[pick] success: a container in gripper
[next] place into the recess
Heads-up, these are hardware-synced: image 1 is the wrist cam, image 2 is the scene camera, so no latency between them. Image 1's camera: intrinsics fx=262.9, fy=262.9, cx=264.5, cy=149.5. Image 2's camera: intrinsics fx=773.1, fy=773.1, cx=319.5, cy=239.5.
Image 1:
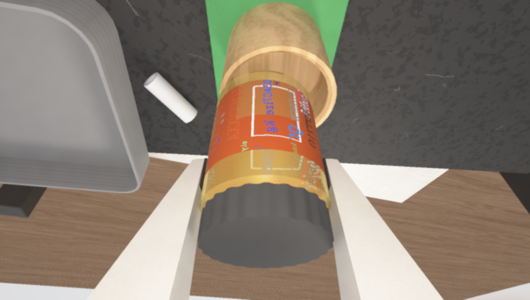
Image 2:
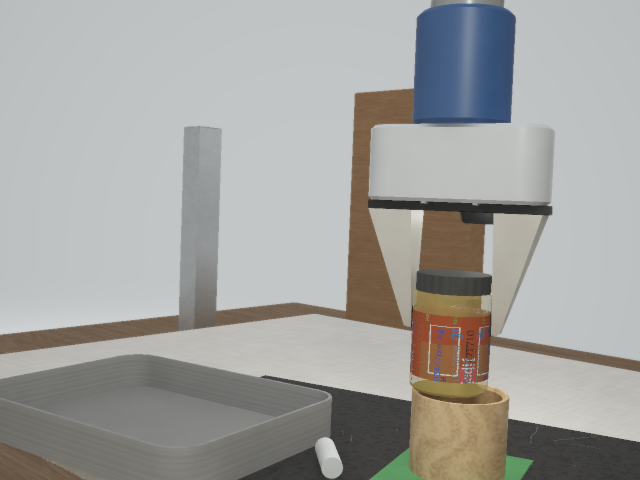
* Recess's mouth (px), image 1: (277, 101)
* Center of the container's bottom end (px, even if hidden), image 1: (264, 109)
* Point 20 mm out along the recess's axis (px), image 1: (279, 125)
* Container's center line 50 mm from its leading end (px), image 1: (265, 183)
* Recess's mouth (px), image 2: (460, 392)
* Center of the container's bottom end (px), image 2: (448, 388)
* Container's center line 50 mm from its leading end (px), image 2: (451, 314)
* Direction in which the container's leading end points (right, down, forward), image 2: [-0.04, 1.00, 0.06]
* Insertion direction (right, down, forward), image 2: [-0.04, 1.00, 0.06]
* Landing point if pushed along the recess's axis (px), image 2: (447, 391)
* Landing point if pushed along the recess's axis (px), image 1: (264, 106)

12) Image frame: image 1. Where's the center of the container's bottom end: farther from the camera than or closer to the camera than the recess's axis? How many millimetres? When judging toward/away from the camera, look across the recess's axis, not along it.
Farther, 3 mm

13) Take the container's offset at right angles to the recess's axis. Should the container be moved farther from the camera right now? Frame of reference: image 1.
No

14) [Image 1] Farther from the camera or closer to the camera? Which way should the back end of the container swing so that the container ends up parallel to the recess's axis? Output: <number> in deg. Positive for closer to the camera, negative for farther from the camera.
0
